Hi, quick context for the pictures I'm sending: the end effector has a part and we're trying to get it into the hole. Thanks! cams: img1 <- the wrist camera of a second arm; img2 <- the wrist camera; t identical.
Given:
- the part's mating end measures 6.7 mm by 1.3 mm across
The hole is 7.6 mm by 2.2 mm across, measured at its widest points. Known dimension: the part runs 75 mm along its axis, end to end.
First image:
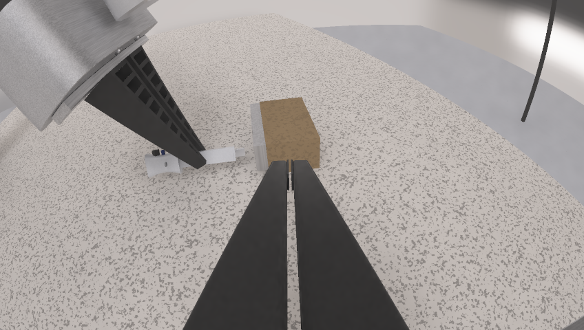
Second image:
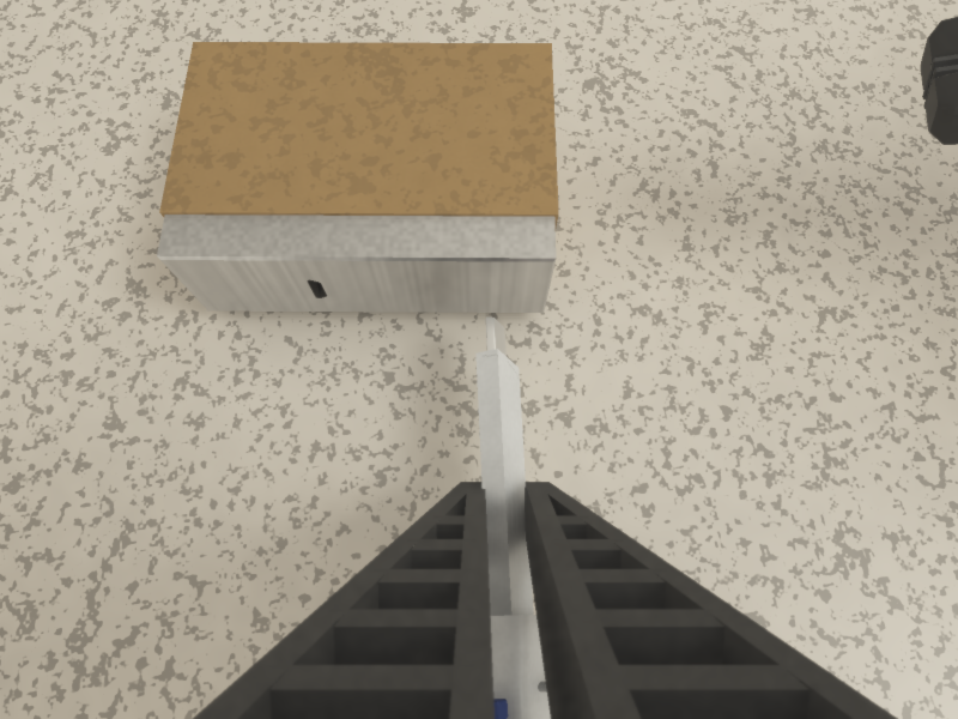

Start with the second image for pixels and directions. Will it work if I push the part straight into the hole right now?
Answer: No. Swing the part's back end 2° left and 2° to the far side, pivoting on its tip. Twist it 24° clockwise, as seen from its back end. Move the part 32.6 mm left and 5.1 mm to the far side. Then push it straight in.
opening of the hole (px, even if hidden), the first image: (252, 129)
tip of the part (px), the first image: (244, 152)
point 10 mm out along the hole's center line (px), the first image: (240, 130)
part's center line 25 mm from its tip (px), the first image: (211, 156)
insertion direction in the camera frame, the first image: [0.99, -0.13, 0.10]
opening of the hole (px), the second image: (317, 289)
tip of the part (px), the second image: (496, 323)
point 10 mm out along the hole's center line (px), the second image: (312, 339)
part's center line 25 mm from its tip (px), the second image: (503, 460)
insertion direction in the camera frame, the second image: [0.01, -0.94, 0.34]
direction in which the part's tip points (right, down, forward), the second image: [-0.04, -0.93, 0.37]
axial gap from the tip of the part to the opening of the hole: 7.0 mm
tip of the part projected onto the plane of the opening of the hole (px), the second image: (495, 288)
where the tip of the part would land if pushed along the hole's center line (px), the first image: (254, 150)
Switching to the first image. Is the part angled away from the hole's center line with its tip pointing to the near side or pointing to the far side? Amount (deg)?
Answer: 3° to the far side
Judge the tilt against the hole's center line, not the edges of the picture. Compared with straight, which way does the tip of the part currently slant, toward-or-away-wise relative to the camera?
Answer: Away from the camera
